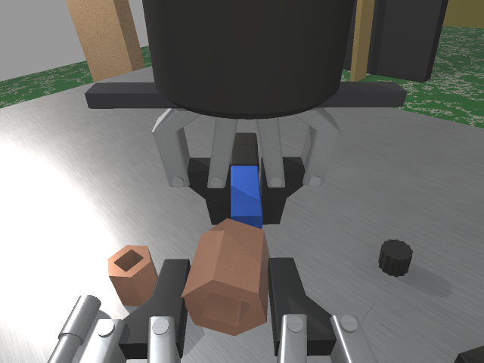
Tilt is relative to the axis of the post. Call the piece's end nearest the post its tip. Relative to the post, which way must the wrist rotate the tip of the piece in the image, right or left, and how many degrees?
Left, 8 degrees

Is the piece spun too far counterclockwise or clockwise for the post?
Clockwise

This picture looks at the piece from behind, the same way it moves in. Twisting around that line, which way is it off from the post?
Clockwise.

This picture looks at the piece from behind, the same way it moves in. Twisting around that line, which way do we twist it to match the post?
Counterclockwise.

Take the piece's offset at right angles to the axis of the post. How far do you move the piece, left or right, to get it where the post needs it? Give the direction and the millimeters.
4.3 mm right

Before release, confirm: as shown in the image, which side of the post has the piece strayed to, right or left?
Left

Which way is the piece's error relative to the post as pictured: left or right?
Left

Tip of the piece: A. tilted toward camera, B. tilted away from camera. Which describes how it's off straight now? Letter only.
B
